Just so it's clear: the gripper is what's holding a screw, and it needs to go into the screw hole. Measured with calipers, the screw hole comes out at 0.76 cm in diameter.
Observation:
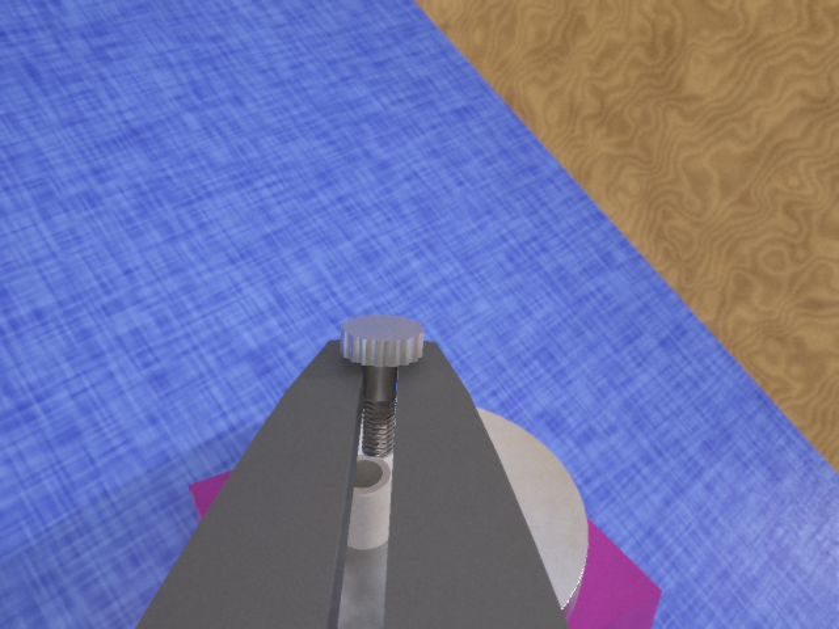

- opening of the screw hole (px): [362, 473]
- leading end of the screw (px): [377, 451]
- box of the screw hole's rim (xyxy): [342, 459, 382, 487]
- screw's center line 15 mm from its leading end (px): [380, 375]
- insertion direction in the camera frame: [-0.02, 0.86, 0.51]
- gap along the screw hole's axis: 8 mm
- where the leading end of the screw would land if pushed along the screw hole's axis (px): [378, 482]
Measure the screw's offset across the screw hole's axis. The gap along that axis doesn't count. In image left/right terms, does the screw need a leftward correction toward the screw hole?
Yes
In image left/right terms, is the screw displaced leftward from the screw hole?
No
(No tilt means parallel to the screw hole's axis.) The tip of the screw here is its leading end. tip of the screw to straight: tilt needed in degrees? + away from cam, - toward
+13.0°
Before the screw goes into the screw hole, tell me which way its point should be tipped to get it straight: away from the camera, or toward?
Away
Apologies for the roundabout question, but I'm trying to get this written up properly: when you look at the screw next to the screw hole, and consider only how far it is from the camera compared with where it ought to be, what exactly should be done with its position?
Move it farther from the camera
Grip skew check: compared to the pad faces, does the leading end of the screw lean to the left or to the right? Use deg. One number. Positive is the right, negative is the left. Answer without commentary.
-2.3
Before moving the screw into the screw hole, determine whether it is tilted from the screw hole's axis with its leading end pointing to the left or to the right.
left
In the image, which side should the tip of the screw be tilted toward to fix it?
Right
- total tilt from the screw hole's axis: 13.4 degrees
